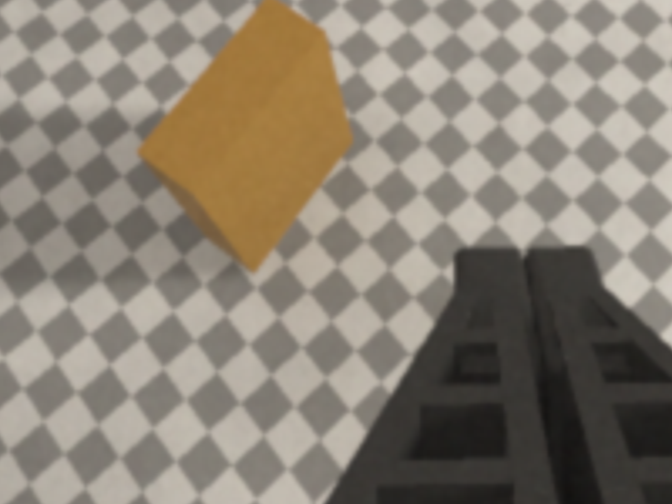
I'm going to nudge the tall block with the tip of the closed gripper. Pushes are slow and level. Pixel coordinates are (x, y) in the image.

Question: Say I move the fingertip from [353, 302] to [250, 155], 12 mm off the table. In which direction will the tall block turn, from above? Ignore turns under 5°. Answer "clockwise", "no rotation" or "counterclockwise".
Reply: clockwise
